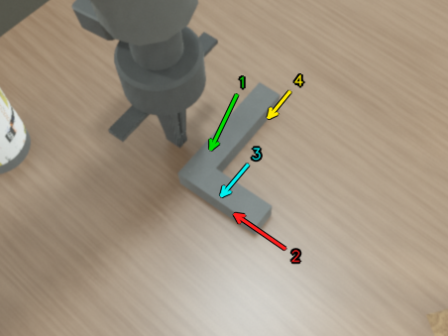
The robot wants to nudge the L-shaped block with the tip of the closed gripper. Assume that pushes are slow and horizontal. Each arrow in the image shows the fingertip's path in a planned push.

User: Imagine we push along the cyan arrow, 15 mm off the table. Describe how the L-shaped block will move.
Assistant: It slides, and turns clockwise by about 5° (seen from above).
